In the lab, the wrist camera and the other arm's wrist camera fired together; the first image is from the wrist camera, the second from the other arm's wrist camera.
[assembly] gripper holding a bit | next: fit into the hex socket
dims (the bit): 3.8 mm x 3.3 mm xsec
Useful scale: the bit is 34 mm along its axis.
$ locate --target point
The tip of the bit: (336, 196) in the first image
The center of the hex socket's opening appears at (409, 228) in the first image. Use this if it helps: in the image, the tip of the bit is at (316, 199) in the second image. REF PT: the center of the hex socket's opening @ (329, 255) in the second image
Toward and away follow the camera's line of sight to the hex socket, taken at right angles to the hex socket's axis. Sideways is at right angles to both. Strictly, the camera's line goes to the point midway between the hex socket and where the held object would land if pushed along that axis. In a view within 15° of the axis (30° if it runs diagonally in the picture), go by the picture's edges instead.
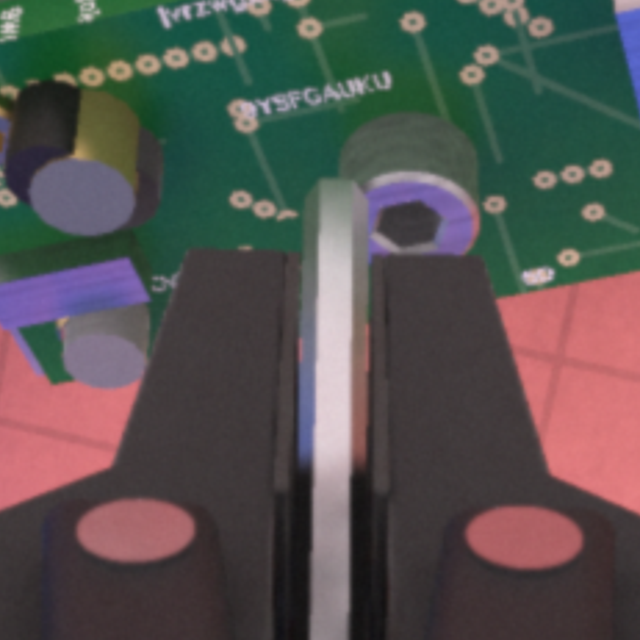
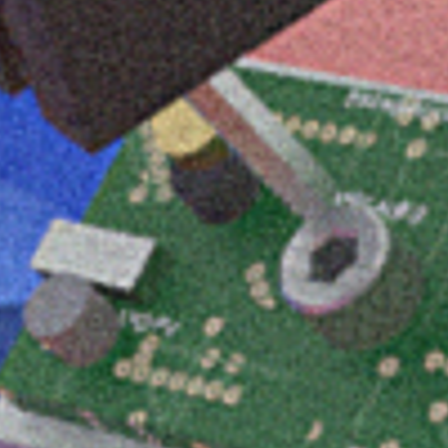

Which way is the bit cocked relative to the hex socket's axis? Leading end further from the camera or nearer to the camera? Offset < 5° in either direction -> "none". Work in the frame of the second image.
none
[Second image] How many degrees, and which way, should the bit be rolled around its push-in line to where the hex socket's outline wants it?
18° counterclockwise.
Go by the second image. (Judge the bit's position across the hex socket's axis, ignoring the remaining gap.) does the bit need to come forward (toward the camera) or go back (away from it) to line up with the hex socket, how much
forward, 5 mm
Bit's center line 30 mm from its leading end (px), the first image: (329, 601)
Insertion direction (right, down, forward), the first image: [-0.01, -0.82, 0.57]
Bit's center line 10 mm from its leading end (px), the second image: (240, 120)
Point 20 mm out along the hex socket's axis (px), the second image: (172, 93)
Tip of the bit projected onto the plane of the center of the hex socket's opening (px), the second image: (317, 200)
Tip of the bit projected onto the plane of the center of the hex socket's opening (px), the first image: (336, 195)
